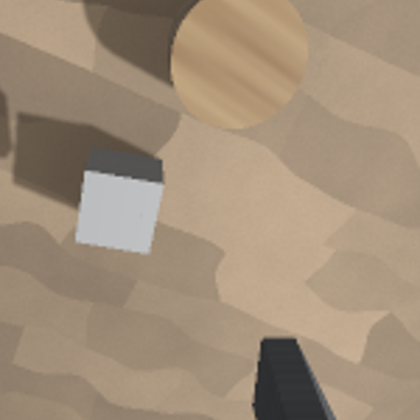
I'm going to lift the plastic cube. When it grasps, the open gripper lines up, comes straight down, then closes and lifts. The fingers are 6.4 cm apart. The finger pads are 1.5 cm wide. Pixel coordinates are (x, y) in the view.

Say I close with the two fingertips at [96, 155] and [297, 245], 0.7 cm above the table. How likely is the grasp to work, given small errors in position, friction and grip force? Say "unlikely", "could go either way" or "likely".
could go either way
